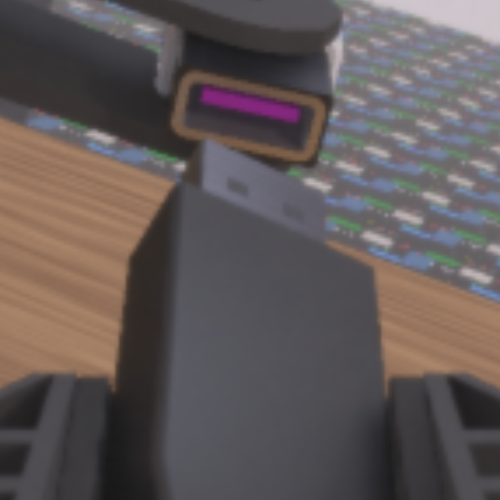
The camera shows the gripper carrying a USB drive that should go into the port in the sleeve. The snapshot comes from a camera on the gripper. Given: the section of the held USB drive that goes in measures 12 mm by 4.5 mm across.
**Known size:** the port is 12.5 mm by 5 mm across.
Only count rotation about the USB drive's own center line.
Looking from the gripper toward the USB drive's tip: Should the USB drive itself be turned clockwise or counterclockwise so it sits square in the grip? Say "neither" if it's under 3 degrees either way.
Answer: Counterclockwise
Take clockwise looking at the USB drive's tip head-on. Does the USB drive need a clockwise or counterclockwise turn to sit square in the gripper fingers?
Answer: Clockwise
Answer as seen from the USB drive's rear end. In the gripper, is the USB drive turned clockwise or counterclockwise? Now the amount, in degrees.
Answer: 28 degrees clockwise
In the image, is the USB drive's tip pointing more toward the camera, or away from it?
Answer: Away
